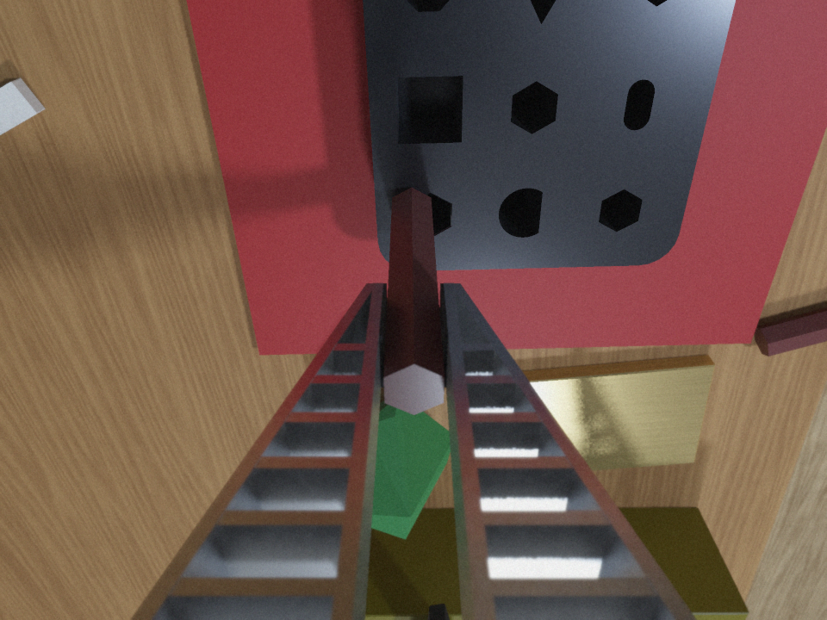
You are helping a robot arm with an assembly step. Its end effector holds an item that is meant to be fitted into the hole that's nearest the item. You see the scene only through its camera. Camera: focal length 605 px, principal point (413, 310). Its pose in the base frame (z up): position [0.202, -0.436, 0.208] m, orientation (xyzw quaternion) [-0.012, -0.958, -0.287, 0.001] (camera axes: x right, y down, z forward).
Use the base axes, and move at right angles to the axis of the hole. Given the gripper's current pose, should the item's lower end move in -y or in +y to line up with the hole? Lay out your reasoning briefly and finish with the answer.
Move right ≈ 5.8 mm, along [-1.00, -0.03, 0.00]
Move away from the camera ≈ 3.2 mm, along [-0.03, 1.00, 0.00]
y: 5.8 × -0.03 + 3.2 × 1.0 = 3.0 mm
So: +y
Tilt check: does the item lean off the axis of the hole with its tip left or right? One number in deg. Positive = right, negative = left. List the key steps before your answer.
Tip at (411, 207)
50 mm back along its center line: (412, 299)
If it were straight, that would be at (412, 292)
The difference has a component of 0.4 px left
At about 4.14 px/mm, that's 0.4 / 4.14 = 0.1 mm
Its tail end leans asin(0.1 / 50) = 0° that way
So: 0
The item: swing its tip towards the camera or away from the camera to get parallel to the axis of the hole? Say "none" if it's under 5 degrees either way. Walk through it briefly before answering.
If it were straight, the item would be seen about 24° from end-on
It's seen about 26° from end-on
Its tail end leans 26 - 24 = 2° away from the camera, so its tip points towards the camera
So: none
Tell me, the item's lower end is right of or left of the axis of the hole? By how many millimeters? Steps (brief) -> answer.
Tip at (411, 207), hole at (430, 215)
Gap along the axis ≈ 0.4 mm
Pushed straight in, it lands at (411, 207)
Its miss has a component of 18.5 px left
Scale that way ≈ 3.21 px/mm
Offset = 18.5 / 3.21 = 5.8 mm
So: left, 5.8 mm
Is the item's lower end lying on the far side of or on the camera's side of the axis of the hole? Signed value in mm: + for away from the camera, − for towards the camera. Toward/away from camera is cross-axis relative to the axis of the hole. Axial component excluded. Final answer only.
-3.2
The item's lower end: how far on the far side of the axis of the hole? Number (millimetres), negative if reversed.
-3.2
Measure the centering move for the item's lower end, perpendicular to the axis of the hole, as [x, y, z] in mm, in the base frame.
[-5.8, 3.0, 0.0]
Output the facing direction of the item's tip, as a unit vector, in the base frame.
[0.00, -0.04, -1.00]
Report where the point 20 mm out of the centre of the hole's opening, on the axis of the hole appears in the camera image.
(432, 245)
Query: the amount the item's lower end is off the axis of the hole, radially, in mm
6.6 mm
